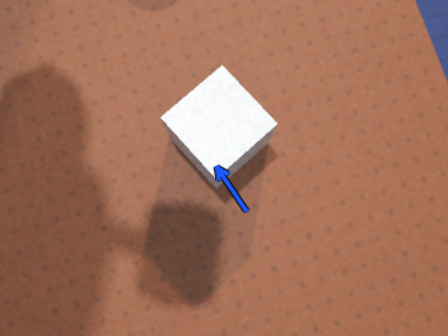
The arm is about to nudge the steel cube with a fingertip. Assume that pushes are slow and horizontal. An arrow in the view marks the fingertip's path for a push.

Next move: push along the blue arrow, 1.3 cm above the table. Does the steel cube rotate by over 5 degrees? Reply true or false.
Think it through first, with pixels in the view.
The push goes from [245, 210] to [217, 167].
In the view, it goes mostly up.
The center of mass is at [219, 131].
The push's line passes left of the center of mass.
Pushing up, left of the center of mass, turns it clockwise.
Answer: true
